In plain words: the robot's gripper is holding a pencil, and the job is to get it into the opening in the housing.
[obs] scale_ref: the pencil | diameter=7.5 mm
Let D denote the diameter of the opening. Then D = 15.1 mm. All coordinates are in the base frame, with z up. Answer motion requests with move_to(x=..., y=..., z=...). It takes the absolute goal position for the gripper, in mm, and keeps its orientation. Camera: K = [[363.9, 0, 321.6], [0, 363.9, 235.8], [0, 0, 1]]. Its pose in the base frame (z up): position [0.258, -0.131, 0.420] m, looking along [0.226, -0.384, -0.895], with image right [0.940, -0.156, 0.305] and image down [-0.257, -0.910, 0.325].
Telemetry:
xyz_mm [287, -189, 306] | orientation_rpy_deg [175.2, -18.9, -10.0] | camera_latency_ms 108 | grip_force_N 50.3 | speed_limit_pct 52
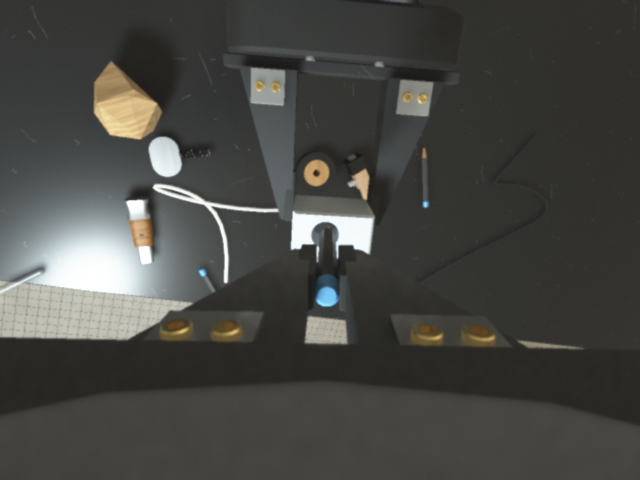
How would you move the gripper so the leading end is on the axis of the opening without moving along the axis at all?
move_to(x=285, y=-195, z=306)
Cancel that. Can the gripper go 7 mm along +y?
move_to(x=287, y=-182, z=306)
